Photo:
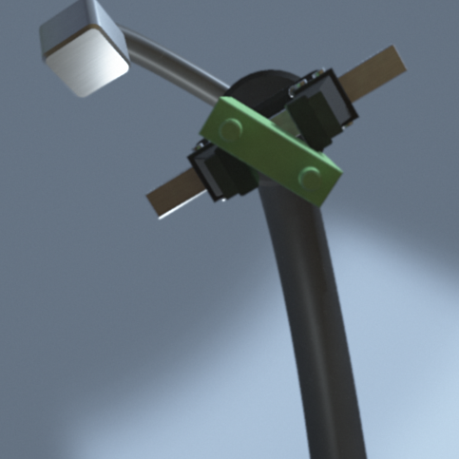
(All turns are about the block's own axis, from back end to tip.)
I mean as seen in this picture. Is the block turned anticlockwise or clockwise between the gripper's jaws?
Anticlockwise

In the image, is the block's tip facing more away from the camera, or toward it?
Toward

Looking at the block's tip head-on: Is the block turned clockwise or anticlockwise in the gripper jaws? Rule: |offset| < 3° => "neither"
Anticlockwise
